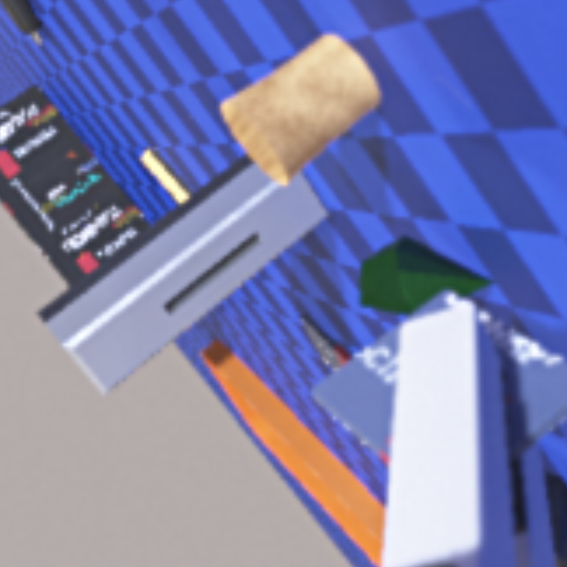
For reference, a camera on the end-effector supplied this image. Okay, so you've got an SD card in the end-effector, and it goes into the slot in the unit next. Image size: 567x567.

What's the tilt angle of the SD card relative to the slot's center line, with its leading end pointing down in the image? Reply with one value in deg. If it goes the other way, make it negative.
-4

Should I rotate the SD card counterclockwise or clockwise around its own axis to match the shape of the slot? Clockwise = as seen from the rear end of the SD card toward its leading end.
counterclockwise

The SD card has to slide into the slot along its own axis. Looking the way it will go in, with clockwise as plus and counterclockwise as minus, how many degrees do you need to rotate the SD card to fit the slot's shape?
-6°

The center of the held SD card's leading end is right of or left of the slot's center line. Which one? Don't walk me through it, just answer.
left

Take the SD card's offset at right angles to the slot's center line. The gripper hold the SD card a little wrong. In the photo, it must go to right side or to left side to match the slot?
Right side

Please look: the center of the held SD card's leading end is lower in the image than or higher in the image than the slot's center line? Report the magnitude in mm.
17 mm higher

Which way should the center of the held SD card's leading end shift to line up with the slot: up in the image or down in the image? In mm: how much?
17 mm down
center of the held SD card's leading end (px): (381, 343)
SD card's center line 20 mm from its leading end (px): (464, 403)
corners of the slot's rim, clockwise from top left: (162, 305), (256, 231), (263, 241), (170, 315)
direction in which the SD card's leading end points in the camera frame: [-0.56, -0.27, 0.78]
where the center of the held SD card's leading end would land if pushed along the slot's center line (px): (165, 199)
